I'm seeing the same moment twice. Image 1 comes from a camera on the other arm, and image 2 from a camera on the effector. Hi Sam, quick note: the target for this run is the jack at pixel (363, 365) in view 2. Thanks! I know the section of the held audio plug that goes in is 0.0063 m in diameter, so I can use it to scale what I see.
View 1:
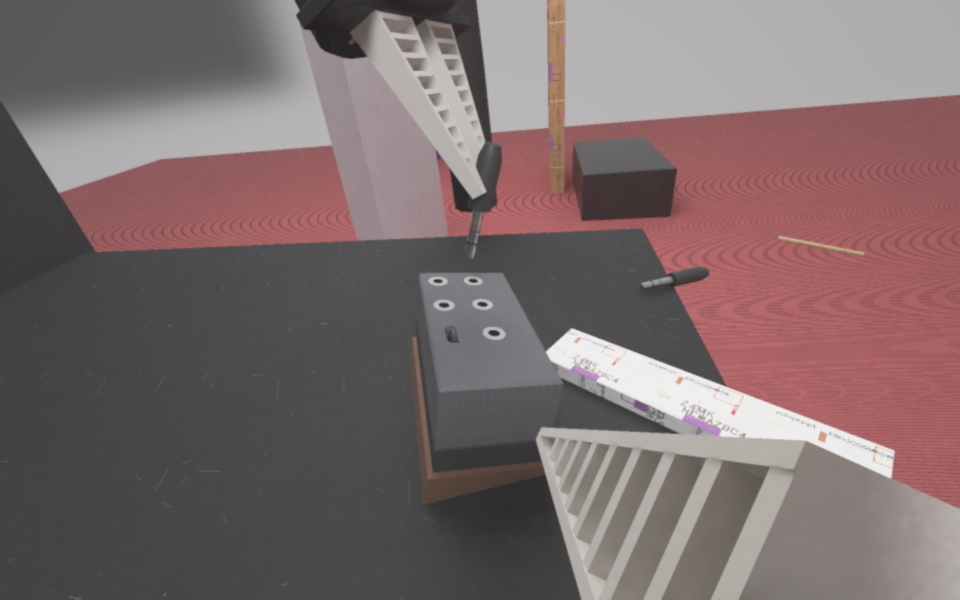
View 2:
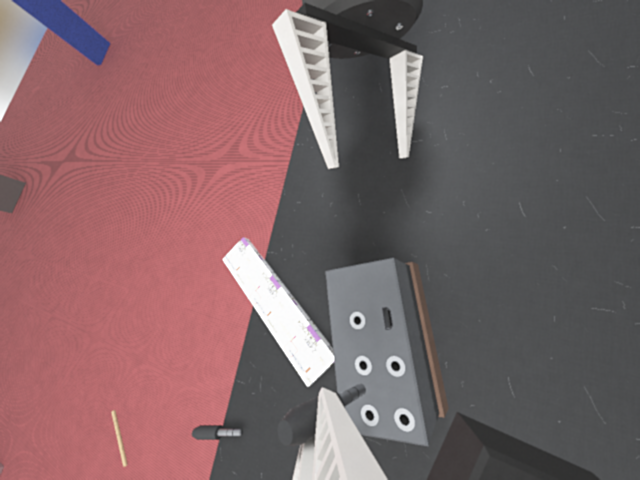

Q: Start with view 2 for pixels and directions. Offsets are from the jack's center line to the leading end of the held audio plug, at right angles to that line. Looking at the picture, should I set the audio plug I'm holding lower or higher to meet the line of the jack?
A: higher
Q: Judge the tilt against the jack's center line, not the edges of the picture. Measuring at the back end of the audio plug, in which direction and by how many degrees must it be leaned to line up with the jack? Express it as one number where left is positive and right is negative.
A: -6°
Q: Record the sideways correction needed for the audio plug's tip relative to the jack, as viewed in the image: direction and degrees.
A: Left, 6°
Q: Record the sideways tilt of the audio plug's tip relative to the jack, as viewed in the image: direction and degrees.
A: Right, 6°
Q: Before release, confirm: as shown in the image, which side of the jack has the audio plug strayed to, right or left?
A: Right
